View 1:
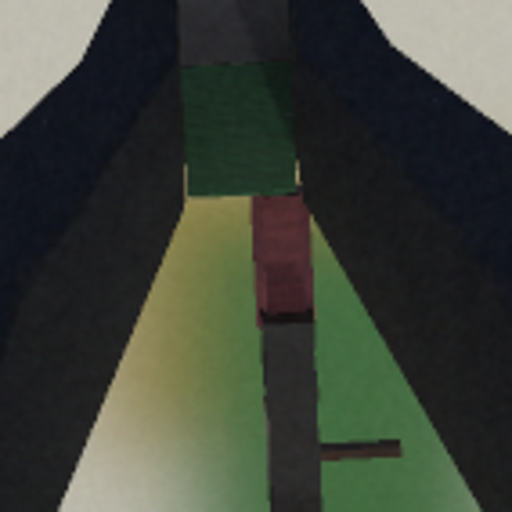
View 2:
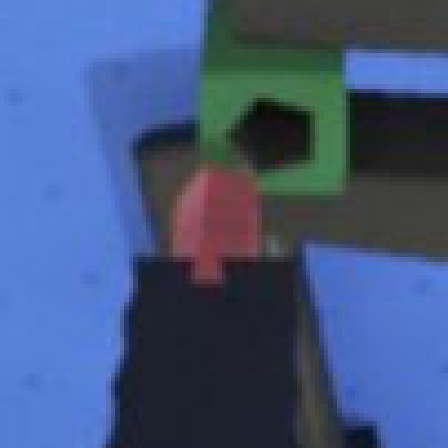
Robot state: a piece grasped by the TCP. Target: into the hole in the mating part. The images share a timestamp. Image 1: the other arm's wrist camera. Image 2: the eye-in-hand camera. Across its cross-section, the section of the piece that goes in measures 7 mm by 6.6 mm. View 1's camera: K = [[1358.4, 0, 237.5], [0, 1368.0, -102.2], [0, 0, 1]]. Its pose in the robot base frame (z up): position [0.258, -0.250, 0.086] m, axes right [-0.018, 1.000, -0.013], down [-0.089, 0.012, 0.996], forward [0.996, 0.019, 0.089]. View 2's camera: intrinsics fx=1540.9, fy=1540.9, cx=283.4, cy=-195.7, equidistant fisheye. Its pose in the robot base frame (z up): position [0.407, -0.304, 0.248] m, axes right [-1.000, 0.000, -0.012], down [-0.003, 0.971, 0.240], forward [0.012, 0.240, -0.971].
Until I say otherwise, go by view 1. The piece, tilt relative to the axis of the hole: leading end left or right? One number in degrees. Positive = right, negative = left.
0.0
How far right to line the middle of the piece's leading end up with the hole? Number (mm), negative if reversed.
-4.3
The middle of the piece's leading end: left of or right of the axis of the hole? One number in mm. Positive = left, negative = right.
-4.3
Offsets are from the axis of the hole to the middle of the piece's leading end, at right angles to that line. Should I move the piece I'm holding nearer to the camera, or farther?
I should move it nearer.
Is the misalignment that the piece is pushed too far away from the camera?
Yes
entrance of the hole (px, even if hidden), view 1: x=241, y=180
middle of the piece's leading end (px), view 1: x=279, y=189
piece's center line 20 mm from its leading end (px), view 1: x=287, y=356
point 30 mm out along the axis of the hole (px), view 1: x=254, y=438
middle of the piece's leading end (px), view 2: x=221, y=196
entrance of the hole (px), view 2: x=272, y=137
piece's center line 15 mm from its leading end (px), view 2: x=215, y=300
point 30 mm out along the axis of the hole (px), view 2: x=270, y=356
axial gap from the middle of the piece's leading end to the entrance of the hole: 2.5 mm
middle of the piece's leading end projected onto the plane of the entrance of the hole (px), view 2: x=222, y=181
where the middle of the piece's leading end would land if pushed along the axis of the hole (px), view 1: x=278, y=168
